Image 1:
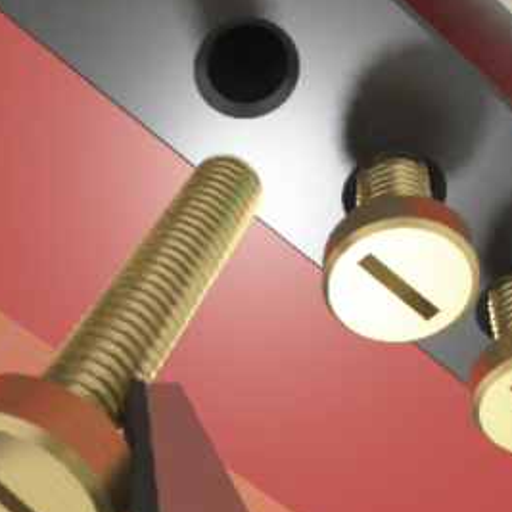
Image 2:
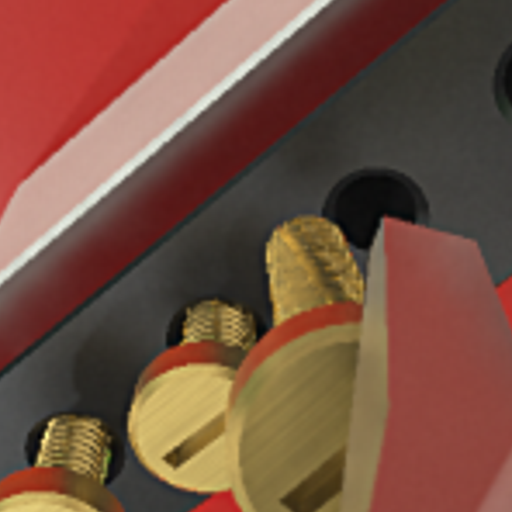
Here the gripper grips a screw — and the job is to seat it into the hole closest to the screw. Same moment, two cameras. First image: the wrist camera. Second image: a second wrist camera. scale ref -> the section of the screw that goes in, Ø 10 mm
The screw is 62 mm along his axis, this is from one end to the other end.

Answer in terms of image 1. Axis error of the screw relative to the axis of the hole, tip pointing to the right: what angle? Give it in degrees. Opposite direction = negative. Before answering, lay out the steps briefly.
Tip at (227, 187)
50 mm back along its center line: (67, 420)
If it were straight, that would be at (179, 450)
The difference has a component of 115.7 px to the left
At about 10.46 px/mm, that's 115.7 / 10.46 = 11.1 mm
Its back end leans asin(11.1 / 50) = 13° that way, so its tip points to the right
Answer: 13
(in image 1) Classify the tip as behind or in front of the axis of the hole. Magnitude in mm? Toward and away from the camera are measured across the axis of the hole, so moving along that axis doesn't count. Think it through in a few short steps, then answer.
Image 1: tip at (227, 187), hole at (246, 69)
Image 2: tip at (308, 254), hole at (375, 218)
Let g be the gap along the axis, d the offset away from image 1's camera, and s the offset to the right in image 1
s ≈ 0.4 mm
In image 1 it looks 14.6 mm out along the axis: 0.39 g + 0.92 d = 14.6
In image 2 it looks 3.4 mm out along the axis: 0.41 g - 0.37 d + 0.84 s = 3.4
Solving: g = 15.8 mm, d = 9.2 mm
Answer: behind, 9.2 mm
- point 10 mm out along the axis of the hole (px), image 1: (240, 101)
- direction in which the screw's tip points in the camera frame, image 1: [0.43, -0.60, 0.67]
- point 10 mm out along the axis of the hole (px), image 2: (379, 250)
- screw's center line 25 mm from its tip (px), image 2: (322, 312)
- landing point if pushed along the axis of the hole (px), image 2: (308, 202)
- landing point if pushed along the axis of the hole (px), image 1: (237, 132)
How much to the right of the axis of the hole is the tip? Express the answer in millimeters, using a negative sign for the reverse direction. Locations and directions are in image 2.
-8.8
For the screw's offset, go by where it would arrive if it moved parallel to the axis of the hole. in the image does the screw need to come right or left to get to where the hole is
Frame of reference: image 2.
right
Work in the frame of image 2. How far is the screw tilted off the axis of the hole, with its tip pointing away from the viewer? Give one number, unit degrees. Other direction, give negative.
12
